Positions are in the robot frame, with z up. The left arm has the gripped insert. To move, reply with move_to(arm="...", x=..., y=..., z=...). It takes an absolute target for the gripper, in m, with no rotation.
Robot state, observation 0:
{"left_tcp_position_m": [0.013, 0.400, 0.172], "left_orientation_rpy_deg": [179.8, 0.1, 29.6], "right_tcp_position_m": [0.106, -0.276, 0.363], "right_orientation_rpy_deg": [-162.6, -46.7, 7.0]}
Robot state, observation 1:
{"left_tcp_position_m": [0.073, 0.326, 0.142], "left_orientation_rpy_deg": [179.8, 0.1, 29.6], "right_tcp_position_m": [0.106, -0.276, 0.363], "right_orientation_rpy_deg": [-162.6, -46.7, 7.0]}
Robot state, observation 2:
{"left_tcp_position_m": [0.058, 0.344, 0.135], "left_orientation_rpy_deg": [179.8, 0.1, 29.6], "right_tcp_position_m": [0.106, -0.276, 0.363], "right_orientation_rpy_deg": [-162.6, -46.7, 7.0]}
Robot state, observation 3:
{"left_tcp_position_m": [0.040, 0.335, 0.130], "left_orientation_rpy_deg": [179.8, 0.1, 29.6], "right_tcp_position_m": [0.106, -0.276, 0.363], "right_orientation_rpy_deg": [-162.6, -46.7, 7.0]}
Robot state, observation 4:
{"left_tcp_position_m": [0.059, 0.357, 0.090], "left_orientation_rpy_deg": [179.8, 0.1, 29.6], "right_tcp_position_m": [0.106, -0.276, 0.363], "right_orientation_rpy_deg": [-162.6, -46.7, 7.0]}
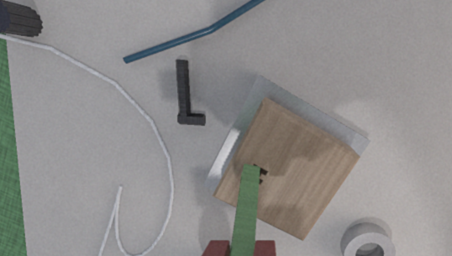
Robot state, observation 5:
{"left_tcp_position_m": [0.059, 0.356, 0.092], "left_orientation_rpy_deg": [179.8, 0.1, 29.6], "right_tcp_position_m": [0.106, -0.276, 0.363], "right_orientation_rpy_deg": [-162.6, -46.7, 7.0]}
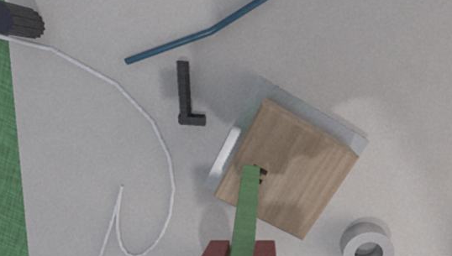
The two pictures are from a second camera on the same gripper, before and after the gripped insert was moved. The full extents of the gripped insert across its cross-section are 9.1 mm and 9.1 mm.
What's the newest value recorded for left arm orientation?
[179.8, 0.1, 29.6]
